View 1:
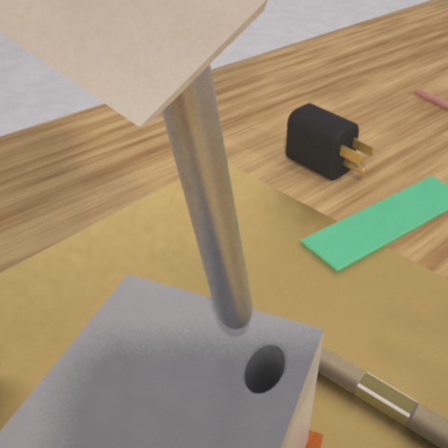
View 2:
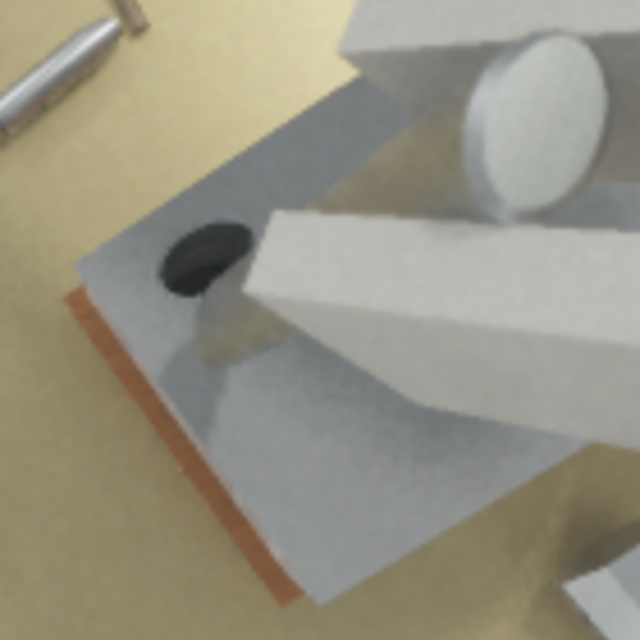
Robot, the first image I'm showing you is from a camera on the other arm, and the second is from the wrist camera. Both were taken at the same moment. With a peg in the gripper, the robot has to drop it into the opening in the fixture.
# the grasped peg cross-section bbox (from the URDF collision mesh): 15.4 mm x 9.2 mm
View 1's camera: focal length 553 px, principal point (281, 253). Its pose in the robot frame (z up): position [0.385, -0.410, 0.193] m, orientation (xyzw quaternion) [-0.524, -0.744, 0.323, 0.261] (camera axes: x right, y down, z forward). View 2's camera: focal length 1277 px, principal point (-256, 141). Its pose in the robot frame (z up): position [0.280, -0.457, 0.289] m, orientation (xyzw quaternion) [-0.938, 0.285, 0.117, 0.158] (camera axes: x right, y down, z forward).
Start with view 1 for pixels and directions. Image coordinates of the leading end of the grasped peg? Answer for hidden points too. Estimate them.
(233, 305)

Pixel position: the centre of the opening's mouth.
(265, 366)

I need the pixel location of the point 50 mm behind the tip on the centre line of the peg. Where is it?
(196, 139)

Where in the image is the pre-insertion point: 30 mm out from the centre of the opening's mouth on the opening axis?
(269, 279)

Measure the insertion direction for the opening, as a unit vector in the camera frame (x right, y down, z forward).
[-0.05, 0.75, 0.65]

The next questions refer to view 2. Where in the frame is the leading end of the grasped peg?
(228, 319)

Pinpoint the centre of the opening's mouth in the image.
(207, 258)

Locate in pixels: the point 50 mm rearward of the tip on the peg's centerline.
(337, 251)

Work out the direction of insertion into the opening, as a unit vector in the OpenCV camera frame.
[0.31, 0.23, 0.92]

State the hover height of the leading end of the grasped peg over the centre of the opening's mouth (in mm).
14 mm

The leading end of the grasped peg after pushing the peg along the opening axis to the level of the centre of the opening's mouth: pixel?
(225, 329)

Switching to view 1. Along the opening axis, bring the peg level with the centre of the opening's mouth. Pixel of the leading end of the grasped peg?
(234, 342)

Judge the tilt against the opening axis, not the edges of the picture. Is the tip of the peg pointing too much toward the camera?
No

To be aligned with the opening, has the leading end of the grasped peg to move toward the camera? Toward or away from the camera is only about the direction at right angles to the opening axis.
yes

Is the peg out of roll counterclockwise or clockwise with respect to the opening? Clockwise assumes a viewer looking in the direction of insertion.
counterclockwise

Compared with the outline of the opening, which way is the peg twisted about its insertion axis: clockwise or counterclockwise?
It's twisted counterclockwise.

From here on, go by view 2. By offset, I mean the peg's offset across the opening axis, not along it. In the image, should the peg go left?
Yes

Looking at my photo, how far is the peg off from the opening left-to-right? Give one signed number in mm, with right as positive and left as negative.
+2 mm

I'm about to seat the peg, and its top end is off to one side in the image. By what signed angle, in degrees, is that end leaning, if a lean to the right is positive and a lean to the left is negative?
10°

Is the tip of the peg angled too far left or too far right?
Too far left
